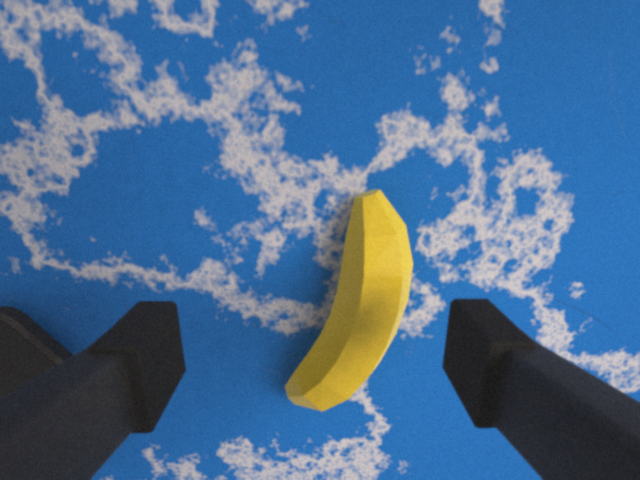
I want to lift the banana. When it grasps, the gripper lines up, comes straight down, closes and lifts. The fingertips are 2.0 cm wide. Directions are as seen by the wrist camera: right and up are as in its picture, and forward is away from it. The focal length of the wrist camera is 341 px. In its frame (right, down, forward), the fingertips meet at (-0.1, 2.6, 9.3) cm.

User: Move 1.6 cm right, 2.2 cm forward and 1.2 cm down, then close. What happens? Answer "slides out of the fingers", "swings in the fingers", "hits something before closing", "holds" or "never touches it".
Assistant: never touches it
